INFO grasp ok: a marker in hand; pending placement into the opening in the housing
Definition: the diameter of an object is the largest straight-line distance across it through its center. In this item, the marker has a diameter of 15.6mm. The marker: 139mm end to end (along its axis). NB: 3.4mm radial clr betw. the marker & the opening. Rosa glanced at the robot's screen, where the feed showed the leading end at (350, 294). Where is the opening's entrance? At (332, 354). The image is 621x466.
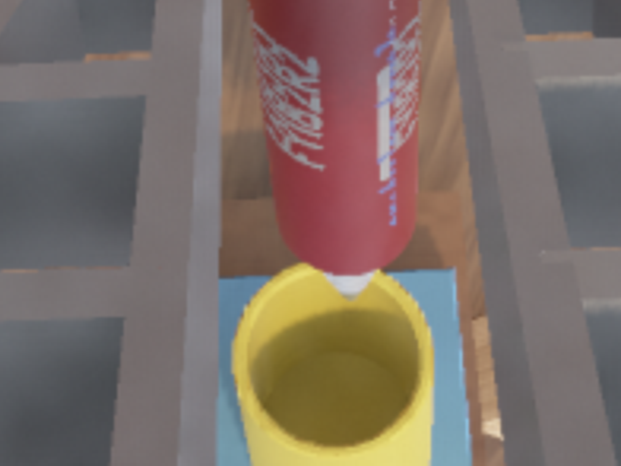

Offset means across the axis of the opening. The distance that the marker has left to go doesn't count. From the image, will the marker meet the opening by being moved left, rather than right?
Yes

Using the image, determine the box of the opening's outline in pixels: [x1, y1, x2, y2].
[246, 270, 419, 443]

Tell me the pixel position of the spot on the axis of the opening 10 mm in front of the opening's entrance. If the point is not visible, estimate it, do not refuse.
(330, 324)

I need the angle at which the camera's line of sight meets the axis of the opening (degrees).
19.9

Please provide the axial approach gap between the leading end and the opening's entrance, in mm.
20.3

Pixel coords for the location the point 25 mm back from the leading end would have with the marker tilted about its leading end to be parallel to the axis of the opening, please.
(345, 205)

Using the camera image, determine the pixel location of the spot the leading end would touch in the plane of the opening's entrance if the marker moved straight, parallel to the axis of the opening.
(354, 355)

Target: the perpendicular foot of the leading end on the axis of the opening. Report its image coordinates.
(327, 292)
